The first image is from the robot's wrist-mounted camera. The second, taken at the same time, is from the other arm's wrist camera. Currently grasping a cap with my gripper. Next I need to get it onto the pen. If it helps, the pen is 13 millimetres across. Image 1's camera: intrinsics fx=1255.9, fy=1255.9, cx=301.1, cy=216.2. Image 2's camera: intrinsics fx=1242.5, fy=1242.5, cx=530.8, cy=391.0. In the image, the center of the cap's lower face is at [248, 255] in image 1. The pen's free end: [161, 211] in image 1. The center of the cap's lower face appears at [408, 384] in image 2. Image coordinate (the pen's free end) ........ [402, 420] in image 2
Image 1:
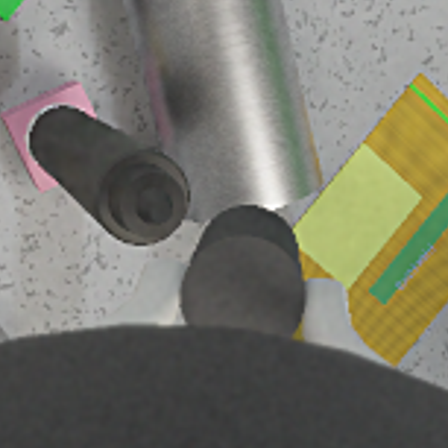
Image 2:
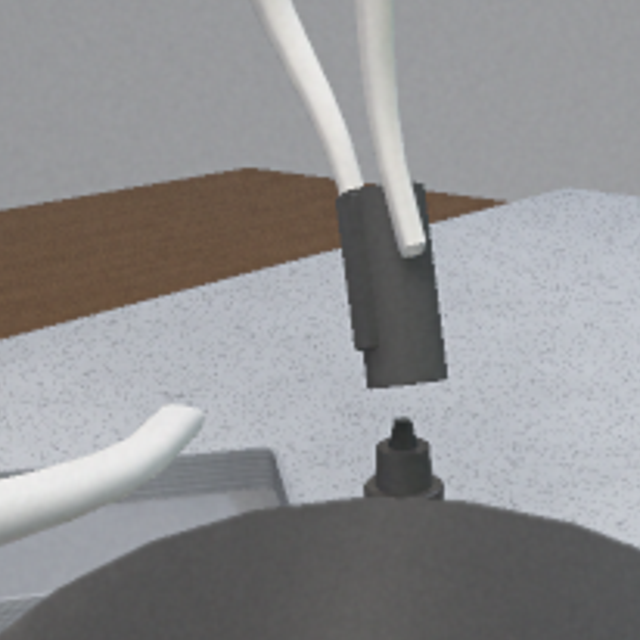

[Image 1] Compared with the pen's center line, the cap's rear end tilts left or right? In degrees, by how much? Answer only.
left, 17°
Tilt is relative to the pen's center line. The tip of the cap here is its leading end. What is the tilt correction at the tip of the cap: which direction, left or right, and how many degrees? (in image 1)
Left, 17°
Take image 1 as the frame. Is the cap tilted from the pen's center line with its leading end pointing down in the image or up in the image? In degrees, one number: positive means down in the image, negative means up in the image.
4
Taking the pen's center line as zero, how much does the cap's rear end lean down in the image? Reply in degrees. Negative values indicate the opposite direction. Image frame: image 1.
-4
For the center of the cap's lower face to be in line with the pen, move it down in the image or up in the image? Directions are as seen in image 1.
up
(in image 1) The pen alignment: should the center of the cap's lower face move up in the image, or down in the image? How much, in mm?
up, 5.8 mm
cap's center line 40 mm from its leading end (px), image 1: [242, 298]
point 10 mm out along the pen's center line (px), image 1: [174, 221]
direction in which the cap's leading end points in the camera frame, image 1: [-0.02, -0.11, 0.99]
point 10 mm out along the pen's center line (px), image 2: [401, 376]
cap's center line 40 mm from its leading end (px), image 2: [383, 189]
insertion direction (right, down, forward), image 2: [-0.02, 0.95, 0.33]
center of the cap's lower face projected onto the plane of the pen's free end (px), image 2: [409, 441]
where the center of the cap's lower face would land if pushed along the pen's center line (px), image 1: [227, 240]
